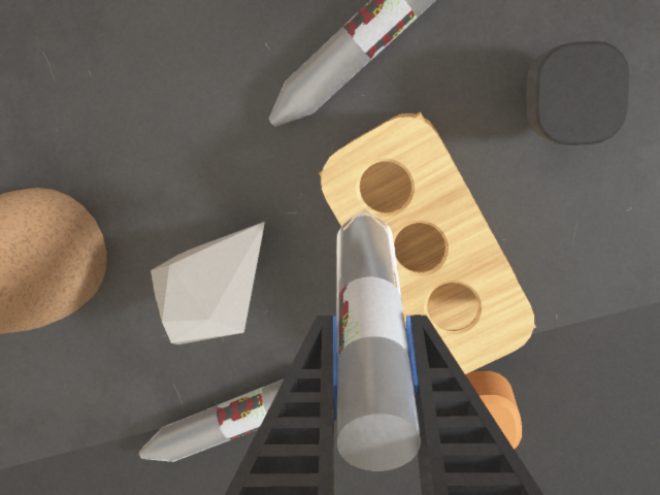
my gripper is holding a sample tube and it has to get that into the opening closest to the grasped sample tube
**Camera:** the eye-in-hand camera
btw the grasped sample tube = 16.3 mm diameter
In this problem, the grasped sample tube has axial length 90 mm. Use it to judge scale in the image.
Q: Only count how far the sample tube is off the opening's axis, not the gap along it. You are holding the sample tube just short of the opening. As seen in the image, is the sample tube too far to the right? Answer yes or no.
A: No

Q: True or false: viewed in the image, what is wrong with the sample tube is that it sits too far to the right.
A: False

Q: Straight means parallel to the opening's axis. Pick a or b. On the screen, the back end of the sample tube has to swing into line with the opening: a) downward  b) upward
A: b

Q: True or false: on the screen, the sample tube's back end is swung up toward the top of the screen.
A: False

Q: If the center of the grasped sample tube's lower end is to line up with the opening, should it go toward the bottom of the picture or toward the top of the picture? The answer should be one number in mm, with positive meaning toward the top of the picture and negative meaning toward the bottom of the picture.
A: 4.9

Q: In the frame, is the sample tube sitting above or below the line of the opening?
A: Below
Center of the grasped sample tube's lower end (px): (363,215)
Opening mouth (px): (385,187)
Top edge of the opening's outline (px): (385,161)
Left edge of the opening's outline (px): (358,187)
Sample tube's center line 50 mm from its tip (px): (370,315)
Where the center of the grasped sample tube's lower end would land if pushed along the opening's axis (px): (369,201)
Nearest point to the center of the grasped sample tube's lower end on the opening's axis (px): (380,199)
